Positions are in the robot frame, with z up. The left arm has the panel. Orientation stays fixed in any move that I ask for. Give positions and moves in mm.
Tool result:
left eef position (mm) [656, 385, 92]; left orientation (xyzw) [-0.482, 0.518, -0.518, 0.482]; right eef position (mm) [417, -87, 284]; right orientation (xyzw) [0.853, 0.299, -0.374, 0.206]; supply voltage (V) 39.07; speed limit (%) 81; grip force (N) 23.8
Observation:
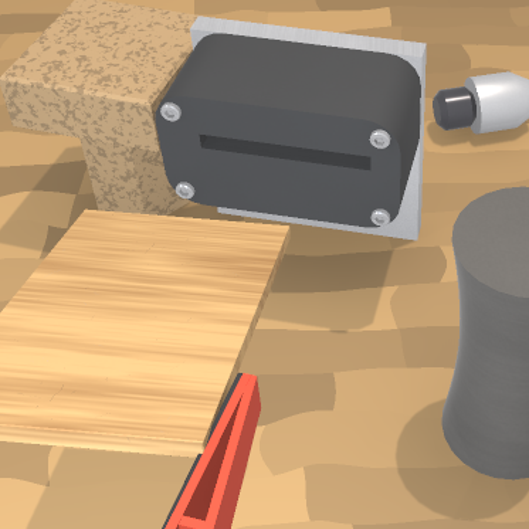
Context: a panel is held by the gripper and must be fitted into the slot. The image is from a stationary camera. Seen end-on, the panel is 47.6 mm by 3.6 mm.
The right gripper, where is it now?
[417, -87, 284]
